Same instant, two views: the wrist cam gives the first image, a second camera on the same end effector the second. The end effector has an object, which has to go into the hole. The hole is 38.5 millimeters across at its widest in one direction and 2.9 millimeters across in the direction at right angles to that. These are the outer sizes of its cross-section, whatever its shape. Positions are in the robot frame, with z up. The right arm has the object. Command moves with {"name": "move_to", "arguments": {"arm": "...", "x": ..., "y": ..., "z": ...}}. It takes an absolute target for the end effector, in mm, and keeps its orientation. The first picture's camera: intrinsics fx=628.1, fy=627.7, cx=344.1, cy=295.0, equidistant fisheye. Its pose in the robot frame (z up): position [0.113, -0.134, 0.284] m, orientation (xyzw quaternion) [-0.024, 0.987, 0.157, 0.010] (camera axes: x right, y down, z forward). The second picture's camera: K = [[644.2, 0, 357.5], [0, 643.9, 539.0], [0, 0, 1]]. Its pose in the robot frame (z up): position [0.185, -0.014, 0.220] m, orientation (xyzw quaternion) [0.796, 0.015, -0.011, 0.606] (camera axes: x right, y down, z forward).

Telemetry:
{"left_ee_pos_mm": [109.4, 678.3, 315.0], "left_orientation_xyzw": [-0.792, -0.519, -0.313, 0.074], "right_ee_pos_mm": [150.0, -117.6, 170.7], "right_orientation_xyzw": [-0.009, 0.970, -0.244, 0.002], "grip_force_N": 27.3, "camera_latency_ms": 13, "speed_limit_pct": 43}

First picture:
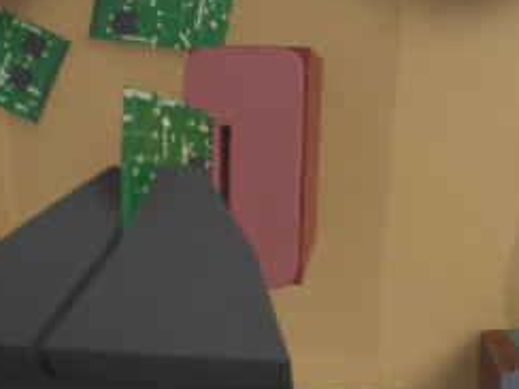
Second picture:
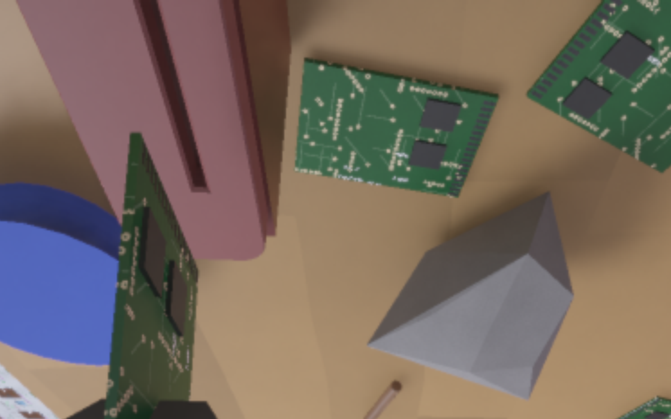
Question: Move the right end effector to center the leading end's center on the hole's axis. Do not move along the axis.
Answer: {"name": "move_to", "arguments": {"arm": "right", "x": 150.3, "y": -112.8, "z": 170.7}}
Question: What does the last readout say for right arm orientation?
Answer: [-0.009, 0.970, -0.244, 0.002]
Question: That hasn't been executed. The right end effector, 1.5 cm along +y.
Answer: {"name": "move_to", "arguments": {"arm": "right", "x": 150.0, "y": -102.6, "z": 170.7}}
